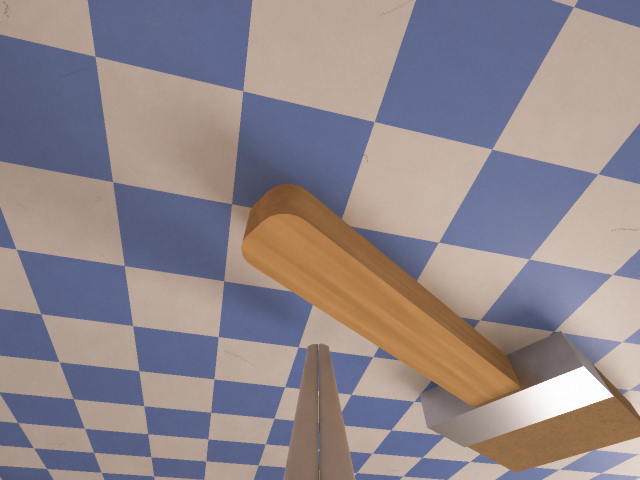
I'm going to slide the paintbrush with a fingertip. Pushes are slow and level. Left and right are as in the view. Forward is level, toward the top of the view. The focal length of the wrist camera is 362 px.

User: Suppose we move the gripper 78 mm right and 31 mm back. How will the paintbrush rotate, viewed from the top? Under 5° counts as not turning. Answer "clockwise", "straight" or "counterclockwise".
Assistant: straight

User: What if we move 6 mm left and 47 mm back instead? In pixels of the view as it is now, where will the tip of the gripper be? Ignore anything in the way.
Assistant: (302, 420)

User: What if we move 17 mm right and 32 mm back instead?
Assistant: (365, 400)
